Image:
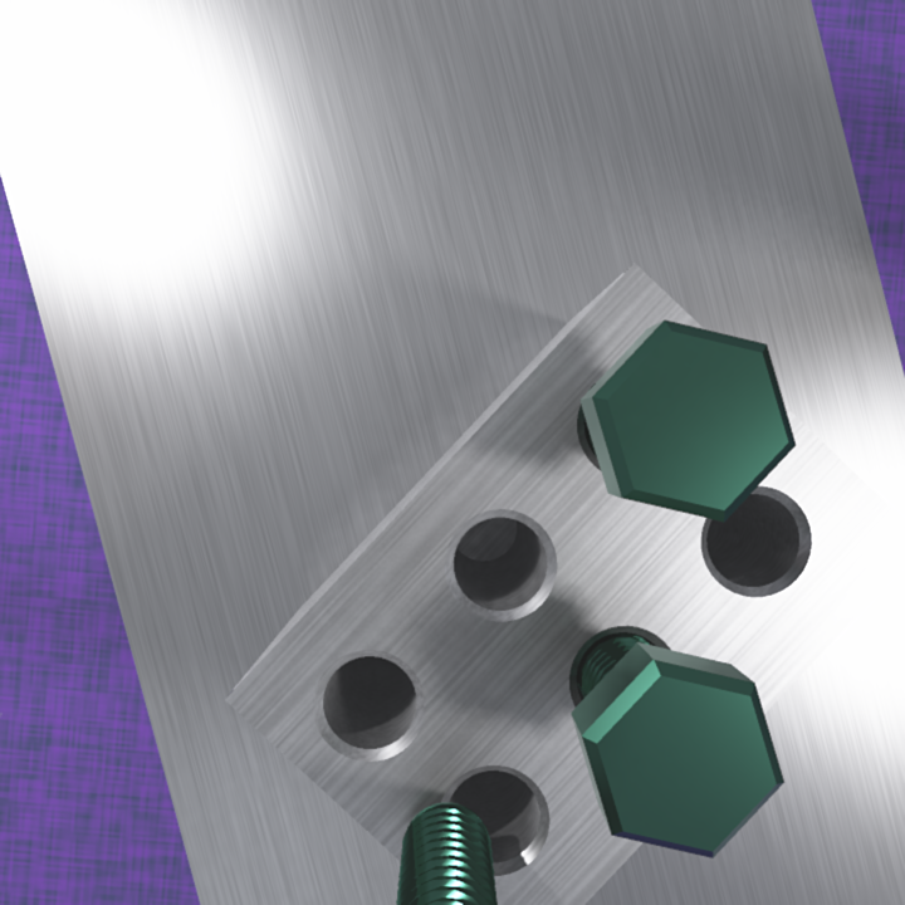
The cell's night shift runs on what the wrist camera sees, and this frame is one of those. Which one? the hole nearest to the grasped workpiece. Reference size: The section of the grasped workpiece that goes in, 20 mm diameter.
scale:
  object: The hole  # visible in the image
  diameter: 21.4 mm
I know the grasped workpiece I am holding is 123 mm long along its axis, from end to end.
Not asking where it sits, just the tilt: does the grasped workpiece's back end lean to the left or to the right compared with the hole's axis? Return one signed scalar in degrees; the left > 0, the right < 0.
0

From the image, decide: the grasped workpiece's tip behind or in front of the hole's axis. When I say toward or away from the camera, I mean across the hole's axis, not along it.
behind

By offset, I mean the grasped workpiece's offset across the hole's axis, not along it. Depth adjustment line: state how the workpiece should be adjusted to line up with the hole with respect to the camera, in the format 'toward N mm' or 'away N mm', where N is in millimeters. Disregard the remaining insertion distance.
toward 3.1 mm

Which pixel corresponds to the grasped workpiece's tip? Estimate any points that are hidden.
(446, 843)

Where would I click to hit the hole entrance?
(493, 820)

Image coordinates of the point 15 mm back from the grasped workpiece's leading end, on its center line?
(446, 880)

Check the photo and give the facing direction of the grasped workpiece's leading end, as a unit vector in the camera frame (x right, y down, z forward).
[-0.01, -0.02, 1.00]

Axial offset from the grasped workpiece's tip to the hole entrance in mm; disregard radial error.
2.5 mm

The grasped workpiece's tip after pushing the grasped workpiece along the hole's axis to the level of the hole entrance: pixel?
(446, 838)
